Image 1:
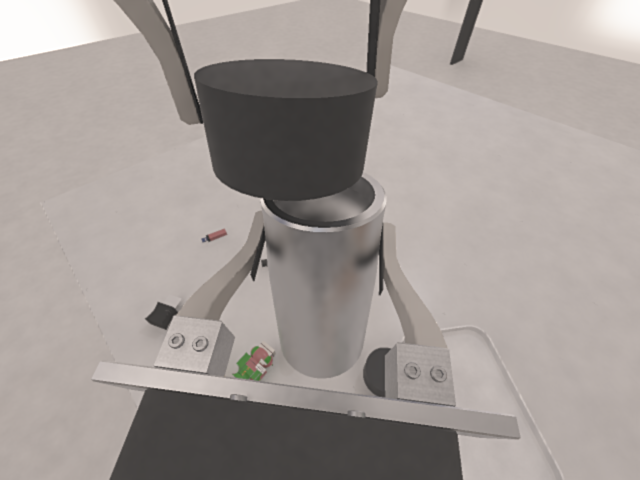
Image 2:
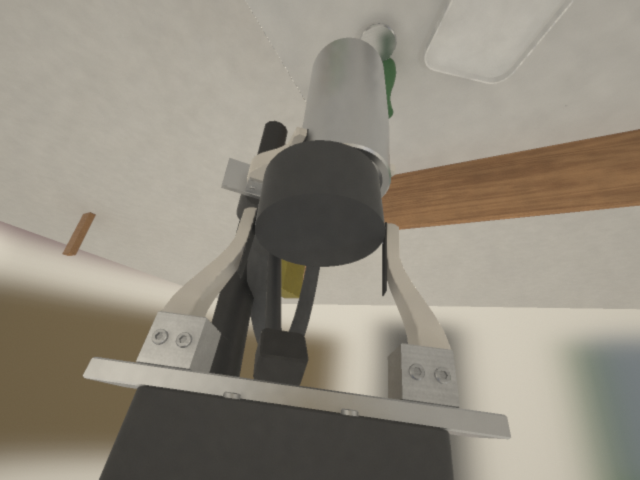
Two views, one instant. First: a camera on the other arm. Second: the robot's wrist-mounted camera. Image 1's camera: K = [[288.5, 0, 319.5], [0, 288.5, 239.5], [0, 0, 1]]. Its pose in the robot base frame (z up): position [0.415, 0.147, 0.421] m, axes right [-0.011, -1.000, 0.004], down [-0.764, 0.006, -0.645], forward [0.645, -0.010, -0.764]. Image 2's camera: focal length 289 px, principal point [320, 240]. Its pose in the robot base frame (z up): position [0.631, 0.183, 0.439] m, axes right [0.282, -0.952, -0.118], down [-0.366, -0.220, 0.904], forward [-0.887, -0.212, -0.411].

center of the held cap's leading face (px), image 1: [290, 161]
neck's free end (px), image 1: [323, 190]
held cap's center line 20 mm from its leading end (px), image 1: [289, 107]
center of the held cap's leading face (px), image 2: [321, 187]
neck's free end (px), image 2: [343, 183]
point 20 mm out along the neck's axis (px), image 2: [342, 211]
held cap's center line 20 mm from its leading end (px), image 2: [320, 218]
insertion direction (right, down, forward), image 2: [0.07, -0.83, 0.55]
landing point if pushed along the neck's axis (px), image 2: [322, 171]
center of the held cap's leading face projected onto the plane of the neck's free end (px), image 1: [291, 186]

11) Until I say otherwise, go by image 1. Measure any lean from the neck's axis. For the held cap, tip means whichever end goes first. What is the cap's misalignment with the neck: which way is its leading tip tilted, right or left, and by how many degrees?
Left, 2.8 degrees

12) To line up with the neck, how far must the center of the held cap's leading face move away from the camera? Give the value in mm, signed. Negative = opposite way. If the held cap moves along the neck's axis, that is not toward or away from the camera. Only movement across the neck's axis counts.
-4.1

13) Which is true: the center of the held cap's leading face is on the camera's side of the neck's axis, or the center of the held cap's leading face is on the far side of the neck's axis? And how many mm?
4.1 mm to the far side

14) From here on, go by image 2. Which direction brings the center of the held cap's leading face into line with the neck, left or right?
right

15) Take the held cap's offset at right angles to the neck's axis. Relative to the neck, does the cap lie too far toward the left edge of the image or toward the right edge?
It lies too far toward the left edge.
